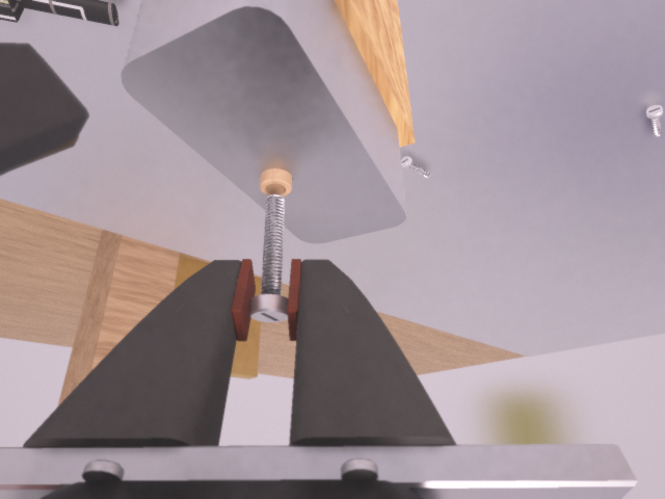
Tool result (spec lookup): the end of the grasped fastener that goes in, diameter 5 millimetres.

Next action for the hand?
It's lined up and straight, so guide it straight in.
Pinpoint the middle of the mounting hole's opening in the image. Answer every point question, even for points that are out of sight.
(275, 189)
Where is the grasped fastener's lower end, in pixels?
(275, 199)
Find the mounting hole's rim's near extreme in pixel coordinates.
(276, 183)
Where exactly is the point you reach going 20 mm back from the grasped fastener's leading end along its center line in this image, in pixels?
(272, 269)
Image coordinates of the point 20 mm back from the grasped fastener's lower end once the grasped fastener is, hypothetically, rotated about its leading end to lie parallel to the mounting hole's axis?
(271, 269)
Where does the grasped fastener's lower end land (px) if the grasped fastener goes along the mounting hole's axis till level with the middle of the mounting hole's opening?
(276, 189)
